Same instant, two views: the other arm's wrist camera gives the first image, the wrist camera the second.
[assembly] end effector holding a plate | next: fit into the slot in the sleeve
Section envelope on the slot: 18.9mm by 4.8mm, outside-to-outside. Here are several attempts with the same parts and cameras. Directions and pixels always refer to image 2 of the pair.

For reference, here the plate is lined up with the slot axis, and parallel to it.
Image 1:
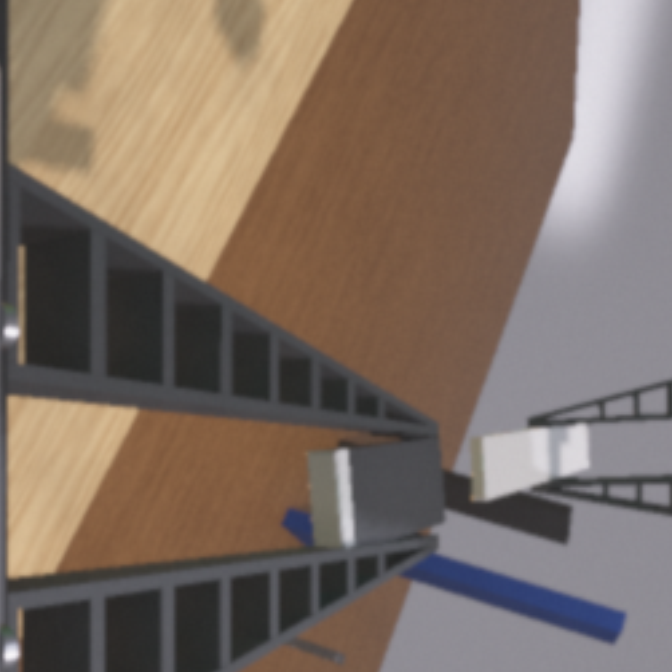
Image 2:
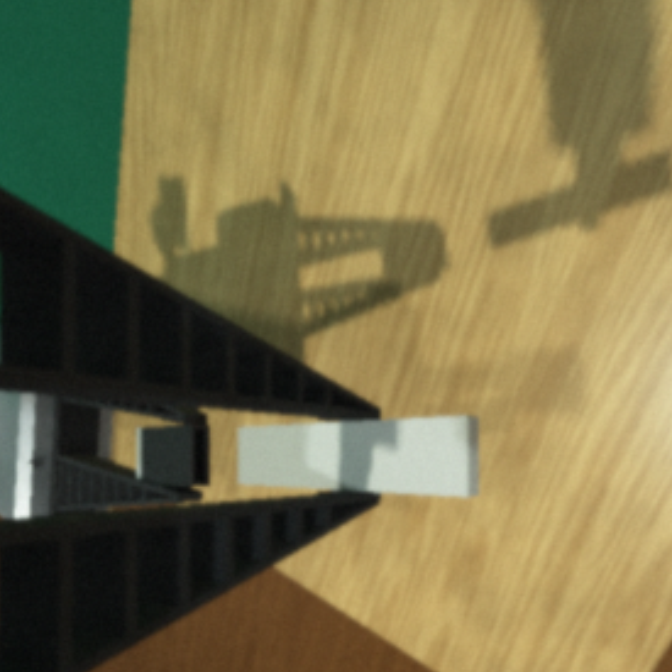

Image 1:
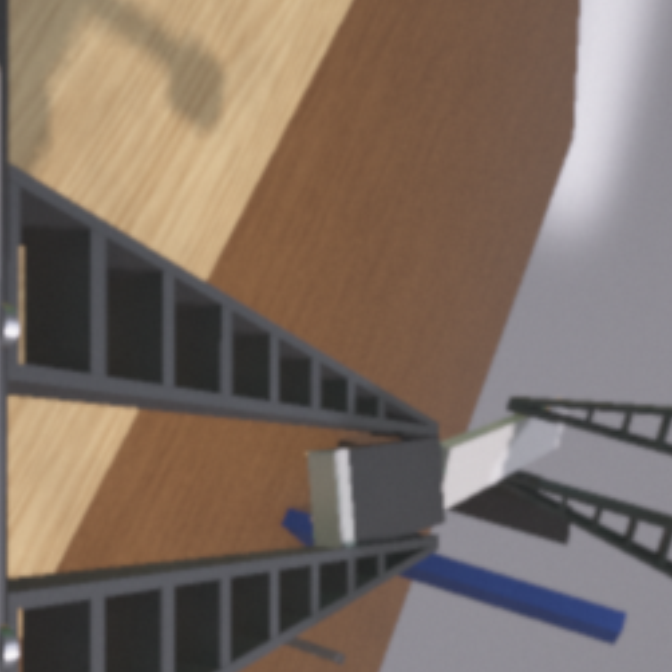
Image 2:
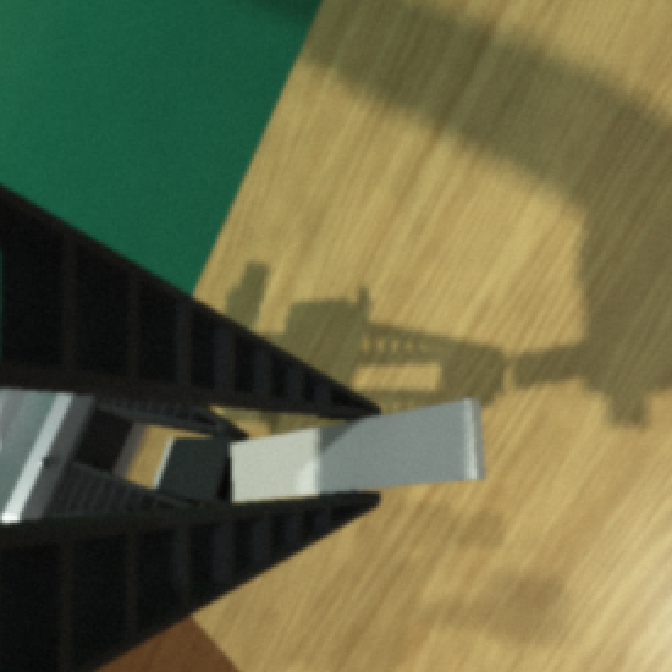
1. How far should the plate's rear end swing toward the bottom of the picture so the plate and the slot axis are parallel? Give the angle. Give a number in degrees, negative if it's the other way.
6
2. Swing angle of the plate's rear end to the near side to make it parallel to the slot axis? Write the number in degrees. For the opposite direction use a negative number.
2
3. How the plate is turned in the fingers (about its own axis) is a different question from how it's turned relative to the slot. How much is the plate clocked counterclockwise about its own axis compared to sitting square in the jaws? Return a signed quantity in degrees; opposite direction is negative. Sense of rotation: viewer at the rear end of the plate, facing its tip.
0
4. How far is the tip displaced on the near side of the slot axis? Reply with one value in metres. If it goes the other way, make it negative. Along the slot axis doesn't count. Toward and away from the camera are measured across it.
0.000
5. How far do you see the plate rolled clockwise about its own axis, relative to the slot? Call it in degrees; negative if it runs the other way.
-20

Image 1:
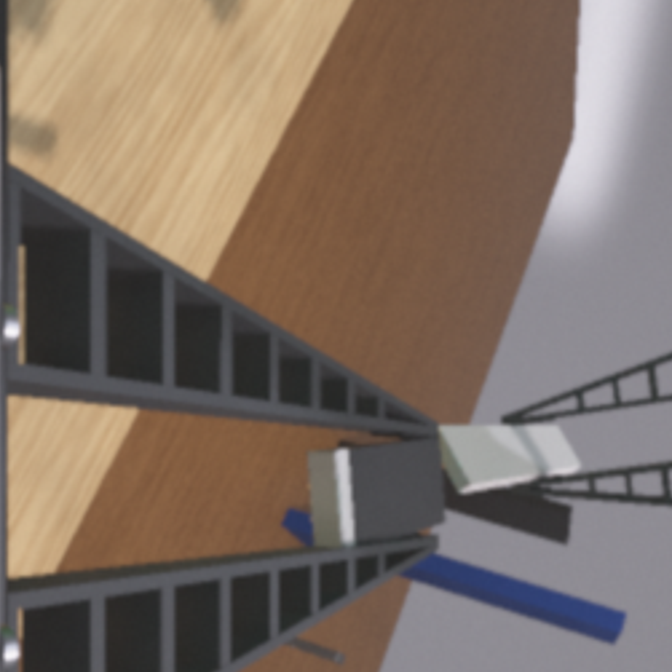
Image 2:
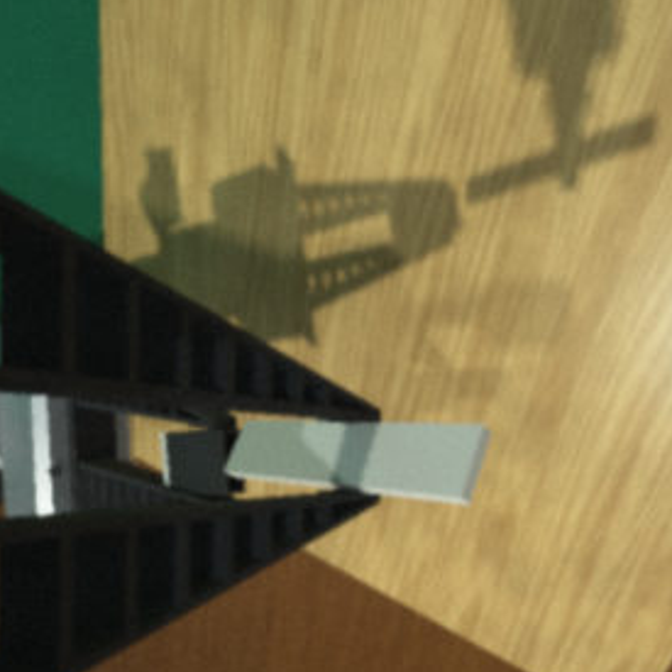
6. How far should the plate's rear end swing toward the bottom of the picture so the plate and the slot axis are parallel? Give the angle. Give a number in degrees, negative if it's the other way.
-3
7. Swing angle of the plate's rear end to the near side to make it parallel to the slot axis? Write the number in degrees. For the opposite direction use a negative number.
2
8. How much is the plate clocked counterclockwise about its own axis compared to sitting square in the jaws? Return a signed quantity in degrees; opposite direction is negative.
-25
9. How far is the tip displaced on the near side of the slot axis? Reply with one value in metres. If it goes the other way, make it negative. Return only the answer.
0.002
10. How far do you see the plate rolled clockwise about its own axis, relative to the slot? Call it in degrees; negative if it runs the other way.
30
